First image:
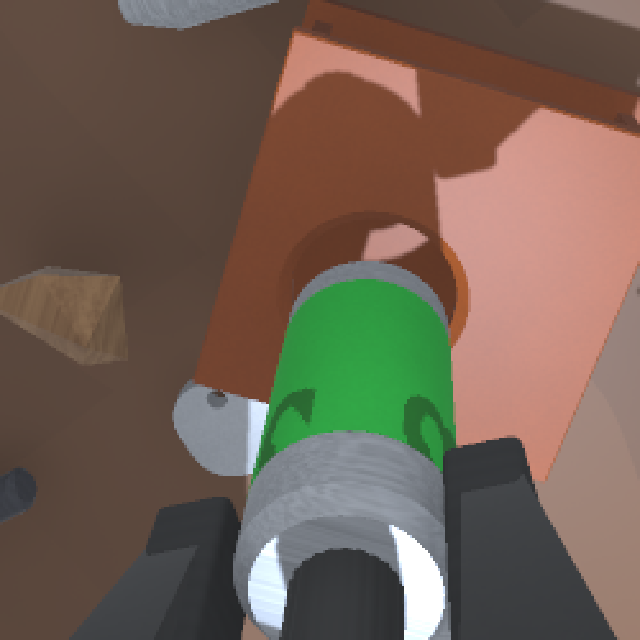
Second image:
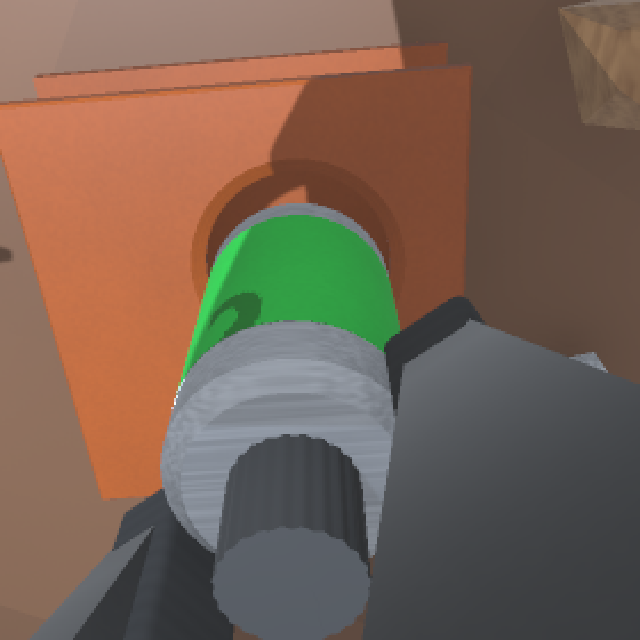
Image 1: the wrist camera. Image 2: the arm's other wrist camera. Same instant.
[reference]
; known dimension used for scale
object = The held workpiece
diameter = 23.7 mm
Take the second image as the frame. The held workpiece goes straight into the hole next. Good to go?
Yes. It's lined up and straight, so push it straight in.
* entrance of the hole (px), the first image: (373, 299)
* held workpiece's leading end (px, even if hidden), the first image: (369, 324)
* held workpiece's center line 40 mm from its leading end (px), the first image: (350, 548)
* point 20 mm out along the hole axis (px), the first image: (366, 382)
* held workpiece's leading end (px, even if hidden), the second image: (299, 287)
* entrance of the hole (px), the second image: (298, 269)
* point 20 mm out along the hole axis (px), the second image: (297, 331)
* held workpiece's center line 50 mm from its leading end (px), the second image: (293, 523)
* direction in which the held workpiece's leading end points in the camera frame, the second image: [-0.01, -0.57, 0.82]
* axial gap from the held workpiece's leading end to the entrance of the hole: 7 mm
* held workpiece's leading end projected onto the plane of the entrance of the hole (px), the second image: (300, 268)
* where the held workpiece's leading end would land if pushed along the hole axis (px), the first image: (371, 299)
